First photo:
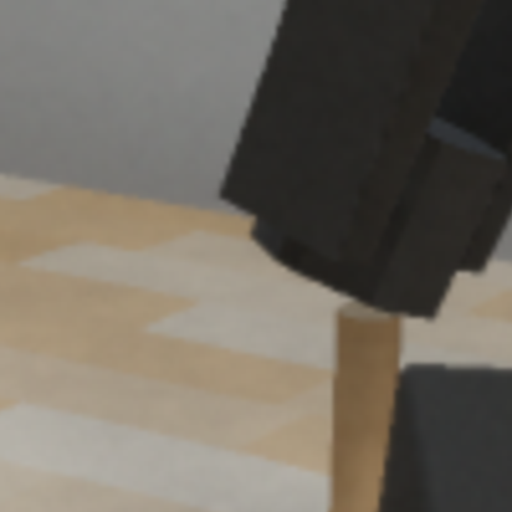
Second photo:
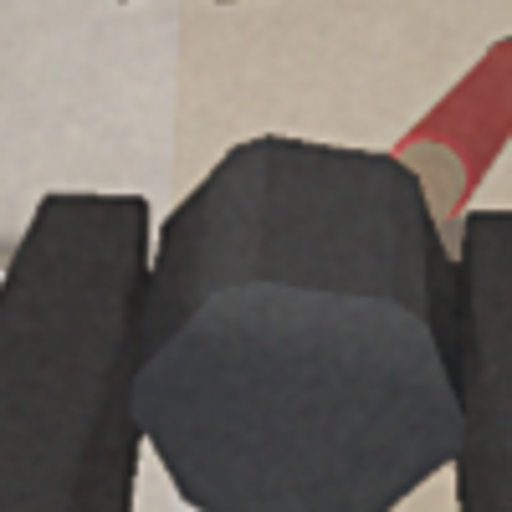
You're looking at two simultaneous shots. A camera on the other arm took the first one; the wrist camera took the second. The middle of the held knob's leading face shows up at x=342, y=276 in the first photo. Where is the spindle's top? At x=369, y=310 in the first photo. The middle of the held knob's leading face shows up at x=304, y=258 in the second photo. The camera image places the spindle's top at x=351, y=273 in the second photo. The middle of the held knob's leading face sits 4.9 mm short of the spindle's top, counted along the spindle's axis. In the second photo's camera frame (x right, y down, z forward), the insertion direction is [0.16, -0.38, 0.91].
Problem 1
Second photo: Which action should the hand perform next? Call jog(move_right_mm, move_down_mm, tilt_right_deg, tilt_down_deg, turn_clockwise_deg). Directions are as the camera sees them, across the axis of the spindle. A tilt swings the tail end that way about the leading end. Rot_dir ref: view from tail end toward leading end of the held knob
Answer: jog(3.1, 2.7, -12, -18, 0)
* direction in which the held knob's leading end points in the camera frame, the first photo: [-0.39, 0.85, 0.34]
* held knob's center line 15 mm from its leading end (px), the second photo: x=300, y=361
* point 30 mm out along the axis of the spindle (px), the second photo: x=260, y=388
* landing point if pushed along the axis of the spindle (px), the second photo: x=318, y=243
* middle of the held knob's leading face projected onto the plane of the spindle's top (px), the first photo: x=341, y=313
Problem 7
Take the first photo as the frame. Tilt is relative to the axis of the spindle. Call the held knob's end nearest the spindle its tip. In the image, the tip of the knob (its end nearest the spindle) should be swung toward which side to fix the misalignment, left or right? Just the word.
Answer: right
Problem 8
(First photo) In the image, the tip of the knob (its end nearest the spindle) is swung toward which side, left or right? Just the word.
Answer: left
